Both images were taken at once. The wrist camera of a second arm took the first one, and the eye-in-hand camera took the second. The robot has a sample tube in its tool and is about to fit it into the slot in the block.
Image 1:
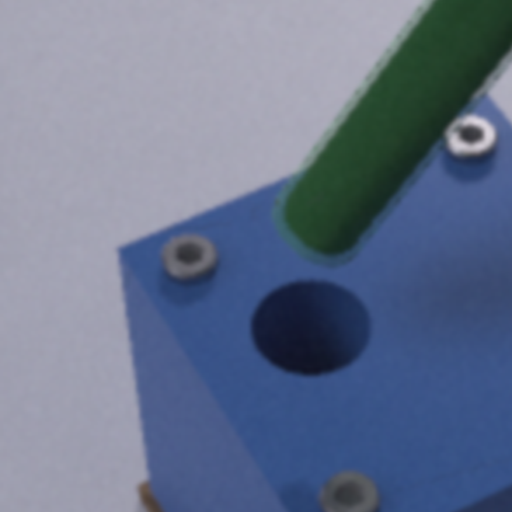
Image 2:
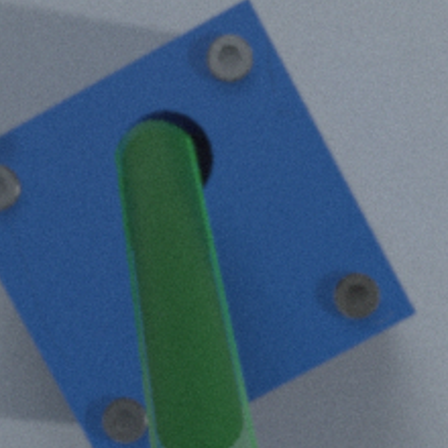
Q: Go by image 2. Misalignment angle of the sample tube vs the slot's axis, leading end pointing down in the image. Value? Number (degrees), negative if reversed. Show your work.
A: Leading end at [154, 153]
50 mm back along its center line: [200, 429]
If it were straight, that would be at [102, 117]
The difference has a component of 314.0 px down in the image
At about 12.03 px/mm, that's 314.0 / 12.03 = 26.1 mm
Its tail end leans asin(26.1 / 50) = 31° that way, so its leading end points up in the image
Answer: -31
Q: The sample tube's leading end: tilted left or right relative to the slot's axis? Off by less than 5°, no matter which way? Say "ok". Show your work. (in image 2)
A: Leading end at [154, 153]
50 mm back along its center line: [200, 429]
If it were straight, that would be at [102, 117]
The difference has a component of 89.1 px right
At about 11.99 px/mm, that's 89.1 / 11.99 = 7.4 mm
Its tail end leans asin(7.4 / 50) = 9° that way, so its leading end points left
Answer: Left
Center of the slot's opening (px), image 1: [311, 326]
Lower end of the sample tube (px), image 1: [310, 233]
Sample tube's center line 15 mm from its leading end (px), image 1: [399, 119]
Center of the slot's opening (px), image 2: [165, 159]
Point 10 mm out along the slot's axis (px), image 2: [158, 154]
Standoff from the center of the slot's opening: 14.3 mm
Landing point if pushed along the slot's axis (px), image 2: [163, 159]
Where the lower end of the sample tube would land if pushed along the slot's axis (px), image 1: [311, 328]
